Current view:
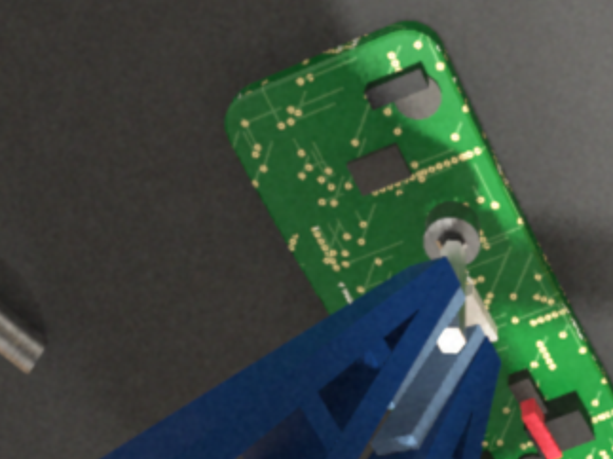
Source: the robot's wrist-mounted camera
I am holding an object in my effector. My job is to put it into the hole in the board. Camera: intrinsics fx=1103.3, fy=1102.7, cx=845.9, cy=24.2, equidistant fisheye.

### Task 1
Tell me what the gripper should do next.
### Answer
Swing the object's back end 11° away from the camera, pivoting on its leading end. Shift the object 0.06 cm away from the camera. Then slide it straight in.

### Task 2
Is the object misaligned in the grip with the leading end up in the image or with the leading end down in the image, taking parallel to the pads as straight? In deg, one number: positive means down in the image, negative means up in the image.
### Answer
0

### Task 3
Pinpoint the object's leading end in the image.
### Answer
(453, 250)

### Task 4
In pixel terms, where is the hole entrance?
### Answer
(451, 243)

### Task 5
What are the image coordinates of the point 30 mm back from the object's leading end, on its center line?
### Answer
(450, 334)

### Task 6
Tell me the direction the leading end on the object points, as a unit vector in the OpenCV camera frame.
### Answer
[-0.32, -0.13, 0.94]

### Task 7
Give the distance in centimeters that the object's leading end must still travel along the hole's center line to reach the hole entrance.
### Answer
0.32 cm

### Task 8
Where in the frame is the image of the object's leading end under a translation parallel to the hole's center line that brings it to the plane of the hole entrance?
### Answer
(453, 239)

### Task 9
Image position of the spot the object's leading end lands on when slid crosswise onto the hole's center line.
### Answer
(451, 254)
